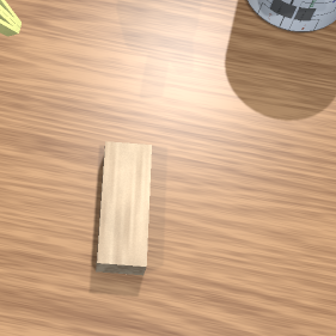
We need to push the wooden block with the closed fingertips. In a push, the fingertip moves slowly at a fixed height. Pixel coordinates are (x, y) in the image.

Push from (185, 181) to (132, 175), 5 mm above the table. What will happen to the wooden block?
It slides, and turns counterclockwise by about 35° (seen from above).
